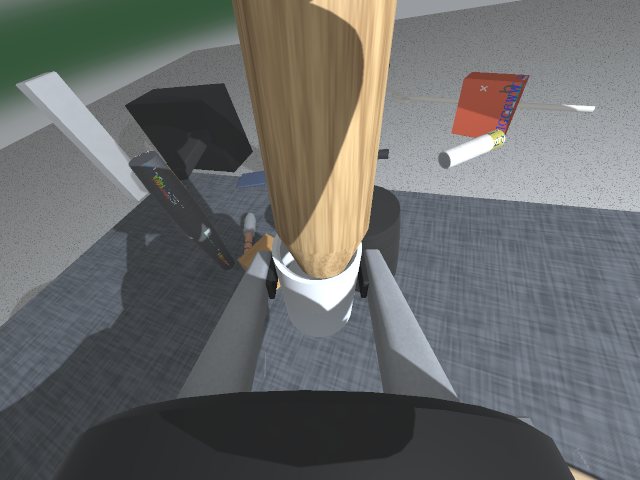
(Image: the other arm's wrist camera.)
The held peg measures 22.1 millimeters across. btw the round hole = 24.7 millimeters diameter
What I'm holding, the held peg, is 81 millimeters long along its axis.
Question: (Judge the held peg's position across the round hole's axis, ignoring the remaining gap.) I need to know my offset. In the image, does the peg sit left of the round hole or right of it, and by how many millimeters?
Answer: Right of it, 1.7 mm
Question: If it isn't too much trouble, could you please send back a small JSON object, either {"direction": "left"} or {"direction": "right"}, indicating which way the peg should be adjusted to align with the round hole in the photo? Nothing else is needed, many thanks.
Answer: {"direction": "left"}
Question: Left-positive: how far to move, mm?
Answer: 1.7 mm
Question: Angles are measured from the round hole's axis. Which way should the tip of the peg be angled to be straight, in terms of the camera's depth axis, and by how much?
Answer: Away from the camera, 8°
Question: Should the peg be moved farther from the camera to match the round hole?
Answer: Yes
